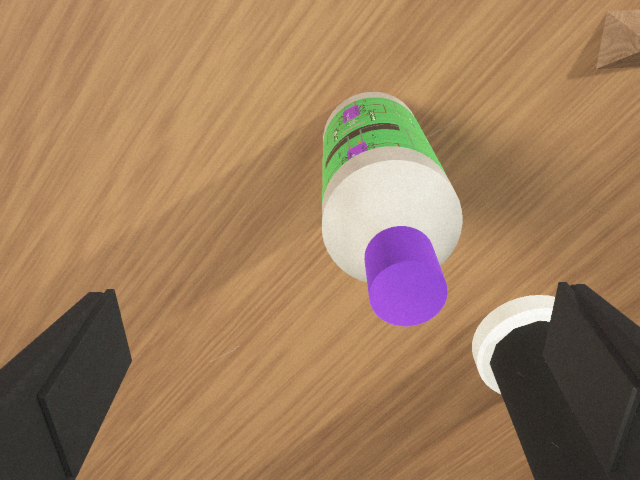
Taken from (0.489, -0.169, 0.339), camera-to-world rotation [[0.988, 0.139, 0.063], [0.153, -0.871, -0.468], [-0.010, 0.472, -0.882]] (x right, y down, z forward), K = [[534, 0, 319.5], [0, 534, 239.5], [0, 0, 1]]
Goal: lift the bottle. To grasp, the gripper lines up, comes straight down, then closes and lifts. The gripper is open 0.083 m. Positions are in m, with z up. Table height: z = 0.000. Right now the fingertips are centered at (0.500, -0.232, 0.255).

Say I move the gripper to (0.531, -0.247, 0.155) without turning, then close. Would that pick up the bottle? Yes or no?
No

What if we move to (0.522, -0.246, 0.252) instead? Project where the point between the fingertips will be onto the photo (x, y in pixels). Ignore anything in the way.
(420, 381)

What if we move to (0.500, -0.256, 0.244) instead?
(317, 375)

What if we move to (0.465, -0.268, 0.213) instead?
(193, 319)

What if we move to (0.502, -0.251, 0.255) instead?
(328, 398)
